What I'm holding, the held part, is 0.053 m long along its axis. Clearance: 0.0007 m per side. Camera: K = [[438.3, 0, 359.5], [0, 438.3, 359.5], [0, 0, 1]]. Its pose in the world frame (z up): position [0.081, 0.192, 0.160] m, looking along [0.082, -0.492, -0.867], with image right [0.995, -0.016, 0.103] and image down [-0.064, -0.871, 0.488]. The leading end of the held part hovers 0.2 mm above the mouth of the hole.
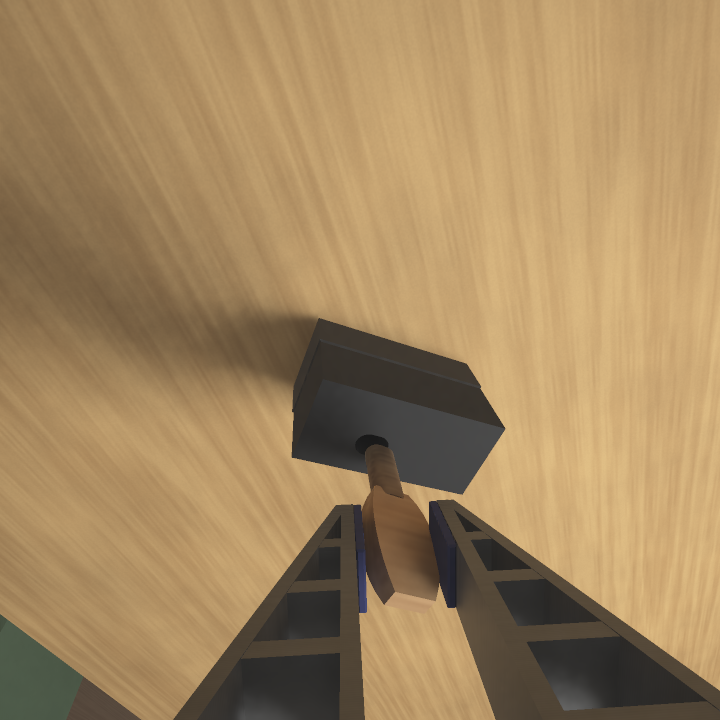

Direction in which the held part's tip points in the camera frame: [-0.10, -0.49, 0.87]
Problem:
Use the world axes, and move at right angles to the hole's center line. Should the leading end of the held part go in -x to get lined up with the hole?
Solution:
Yes
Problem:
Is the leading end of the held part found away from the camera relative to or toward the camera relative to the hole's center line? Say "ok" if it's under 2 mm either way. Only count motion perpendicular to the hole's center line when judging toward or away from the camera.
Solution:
Away
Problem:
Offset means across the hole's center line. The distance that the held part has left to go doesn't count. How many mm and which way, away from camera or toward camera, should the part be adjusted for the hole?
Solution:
4 mm toward the camera.
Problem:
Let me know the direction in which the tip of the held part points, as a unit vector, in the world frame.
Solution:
[0.00, 0.00, -1.00]
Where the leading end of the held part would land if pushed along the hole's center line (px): [378, 453]
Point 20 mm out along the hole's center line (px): [380, 489]
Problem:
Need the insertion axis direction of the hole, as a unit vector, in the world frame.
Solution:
[0.00, 0.00, -1.00]
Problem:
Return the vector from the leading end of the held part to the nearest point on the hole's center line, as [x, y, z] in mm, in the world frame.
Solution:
[-2.4, 3.7, 0.0]
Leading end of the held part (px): [378, 453]
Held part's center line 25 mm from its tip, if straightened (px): [390, 511]
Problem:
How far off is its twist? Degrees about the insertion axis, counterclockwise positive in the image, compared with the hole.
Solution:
-6
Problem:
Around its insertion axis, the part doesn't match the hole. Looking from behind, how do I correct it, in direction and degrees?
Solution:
Counter-clockwise by 6°
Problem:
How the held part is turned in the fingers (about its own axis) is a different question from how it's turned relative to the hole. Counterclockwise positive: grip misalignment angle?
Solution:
-29°
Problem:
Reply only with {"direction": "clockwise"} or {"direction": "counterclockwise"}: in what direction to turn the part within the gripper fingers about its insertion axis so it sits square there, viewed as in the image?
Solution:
{"direction": "counterclockwise"}
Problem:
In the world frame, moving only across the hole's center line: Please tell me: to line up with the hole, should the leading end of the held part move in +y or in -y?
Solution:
+y
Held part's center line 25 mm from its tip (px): [390, 511]
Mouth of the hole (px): [371, 445]
